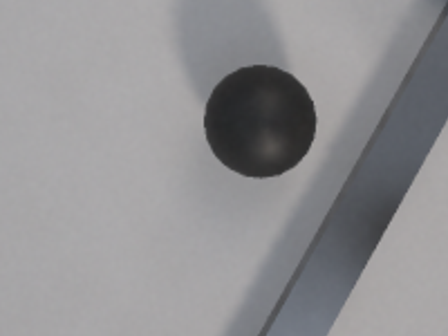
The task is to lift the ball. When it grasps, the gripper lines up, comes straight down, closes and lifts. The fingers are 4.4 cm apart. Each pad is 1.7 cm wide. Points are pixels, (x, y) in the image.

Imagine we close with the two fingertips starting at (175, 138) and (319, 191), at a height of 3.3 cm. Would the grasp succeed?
No.
